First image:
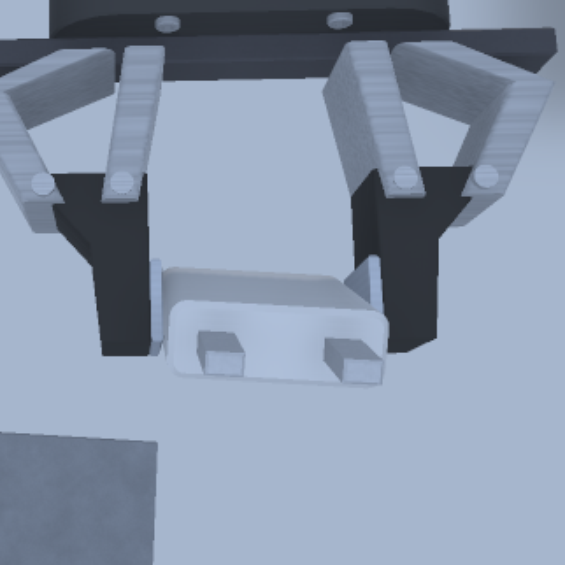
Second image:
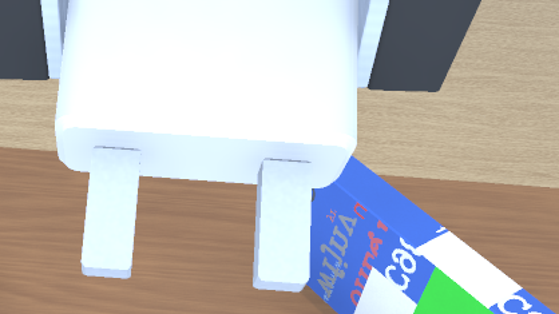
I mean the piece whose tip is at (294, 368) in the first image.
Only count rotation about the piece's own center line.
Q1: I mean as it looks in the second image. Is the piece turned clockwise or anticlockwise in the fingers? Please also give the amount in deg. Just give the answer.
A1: clockwise, 4 degrees
